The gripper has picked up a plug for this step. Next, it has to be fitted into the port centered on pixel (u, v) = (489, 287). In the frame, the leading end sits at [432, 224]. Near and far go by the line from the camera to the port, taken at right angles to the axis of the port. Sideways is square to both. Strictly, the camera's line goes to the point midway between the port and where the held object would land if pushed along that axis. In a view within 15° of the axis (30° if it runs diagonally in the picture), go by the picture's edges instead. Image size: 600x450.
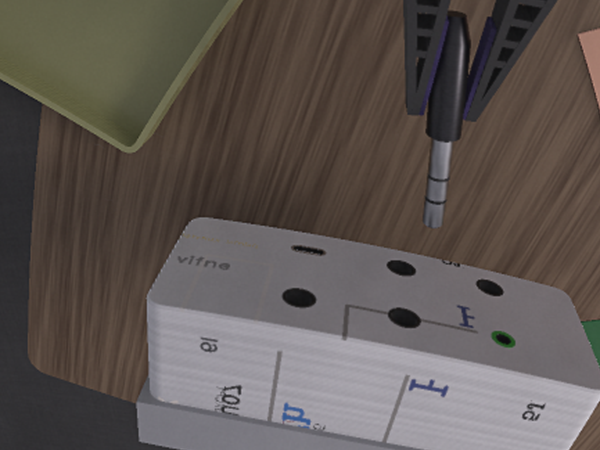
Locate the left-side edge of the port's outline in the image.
[478, 283]

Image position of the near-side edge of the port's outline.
[488, 293]

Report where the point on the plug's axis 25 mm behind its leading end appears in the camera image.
[441, 150]

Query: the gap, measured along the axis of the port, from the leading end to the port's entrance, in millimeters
10.1

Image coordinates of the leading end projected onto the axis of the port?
[500, 258]

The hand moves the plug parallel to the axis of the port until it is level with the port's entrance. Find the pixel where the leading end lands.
[424, 253]

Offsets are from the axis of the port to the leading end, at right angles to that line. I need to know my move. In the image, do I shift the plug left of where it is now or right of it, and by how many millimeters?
Right of it, 21.8 mm

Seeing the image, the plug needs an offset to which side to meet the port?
The right

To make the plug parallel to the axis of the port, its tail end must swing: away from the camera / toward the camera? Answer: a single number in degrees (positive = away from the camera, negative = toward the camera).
11.0

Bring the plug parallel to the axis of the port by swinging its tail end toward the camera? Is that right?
no

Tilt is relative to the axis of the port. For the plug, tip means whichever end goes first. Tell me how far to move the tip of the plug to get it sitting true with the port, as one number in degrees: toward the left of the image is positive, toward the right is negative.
5.8°

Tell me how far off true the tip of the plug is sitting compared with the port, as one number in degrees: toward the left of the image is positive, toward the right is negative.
-5.8°

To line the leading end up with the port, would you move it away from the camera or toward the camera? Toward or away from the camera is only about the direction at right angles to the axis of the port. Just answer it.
toward
